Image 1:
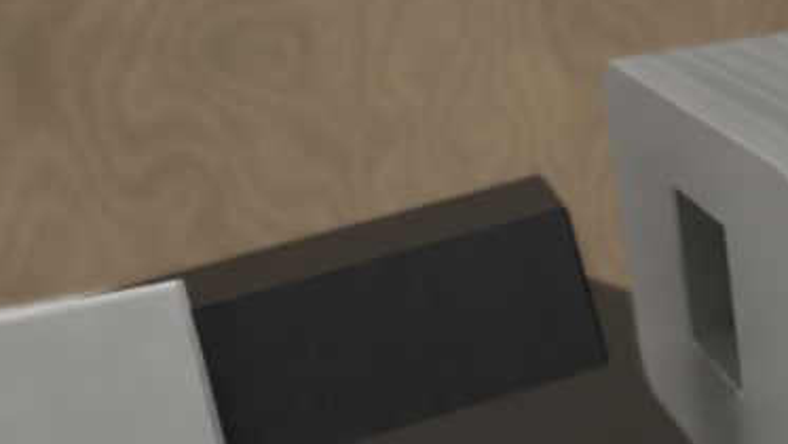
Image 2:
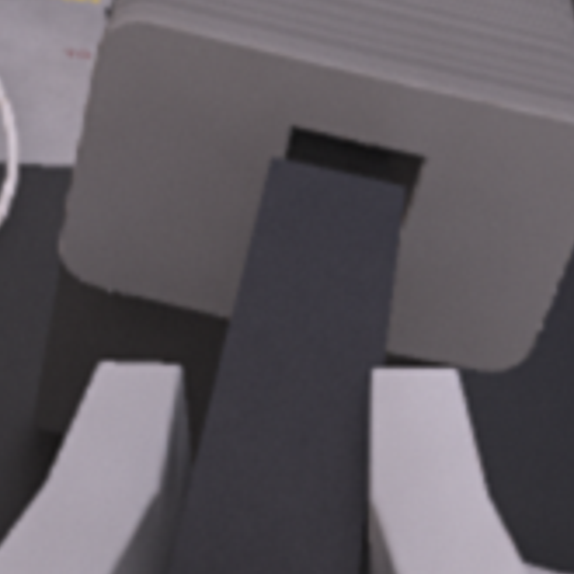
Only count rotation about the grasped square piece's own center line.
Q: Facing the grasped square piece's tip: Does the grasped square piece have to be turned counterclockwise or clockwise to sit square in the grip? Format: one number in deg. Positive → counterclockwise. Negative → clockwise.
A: -12
